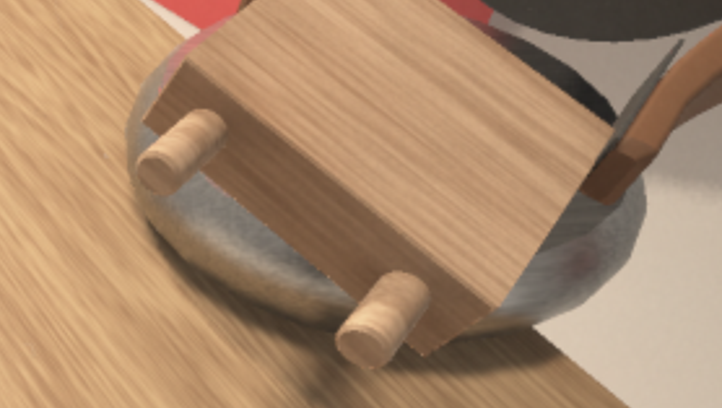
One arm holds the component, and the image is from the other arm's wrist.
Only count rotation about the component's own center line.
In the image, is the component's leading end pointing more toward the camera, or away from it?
toward

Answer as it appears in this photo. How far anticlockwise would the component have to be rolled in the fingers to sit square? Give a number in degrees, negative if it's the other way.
12

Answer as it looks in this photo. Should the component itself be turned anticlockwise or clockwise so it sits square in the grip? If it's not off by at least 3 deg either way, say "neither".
anticlockwise

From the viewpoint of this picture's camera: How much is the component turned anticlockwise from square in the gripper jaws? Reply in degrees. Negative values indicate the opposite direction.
-12
